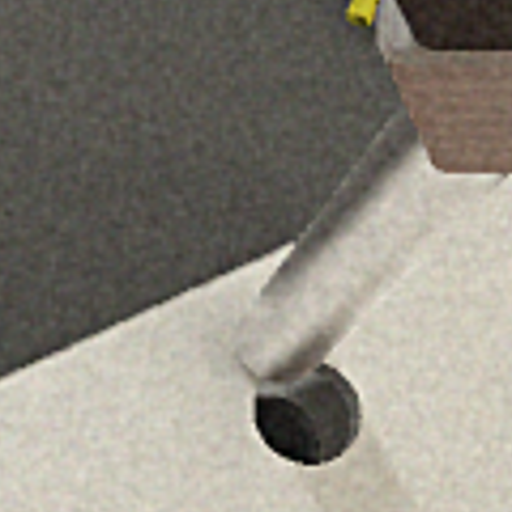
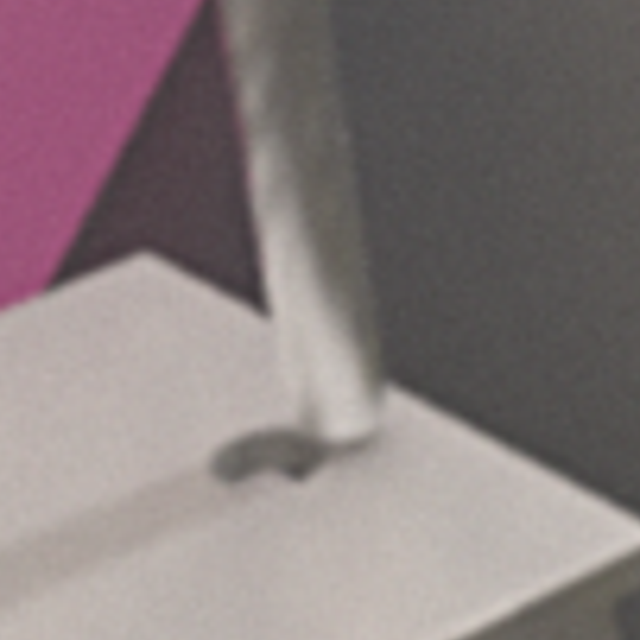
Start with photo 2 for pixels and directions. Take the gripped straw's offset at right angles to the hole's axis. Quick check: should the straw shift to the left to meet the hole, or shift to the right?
It should shift to the left.
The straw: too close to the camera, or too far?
Too far
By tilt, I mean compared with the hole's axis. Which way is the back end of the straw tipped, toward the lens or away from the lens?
Away from the lens
